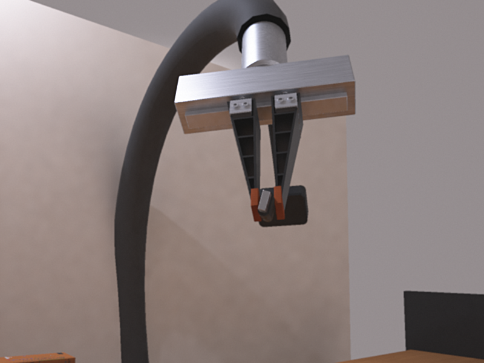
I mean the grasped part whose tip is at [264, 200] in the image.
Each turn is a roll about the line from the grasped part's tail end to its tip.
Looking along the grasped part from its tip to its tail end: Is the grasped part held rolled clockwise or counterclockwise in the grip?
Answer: clockwise

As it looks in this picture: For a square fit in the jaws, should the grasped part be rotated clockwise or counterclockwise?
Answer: counterclockwise

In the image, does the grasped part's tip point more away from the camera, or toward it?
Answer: toward

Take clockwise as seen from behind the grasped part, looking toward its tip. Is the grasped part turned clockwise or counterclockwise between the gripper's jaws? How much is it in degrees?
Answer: counterclockwise, 20°

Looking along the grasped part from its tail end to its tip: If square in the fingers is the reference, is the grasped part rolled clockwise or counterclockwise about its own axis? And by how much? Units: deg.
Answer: counterclockwise, 20°
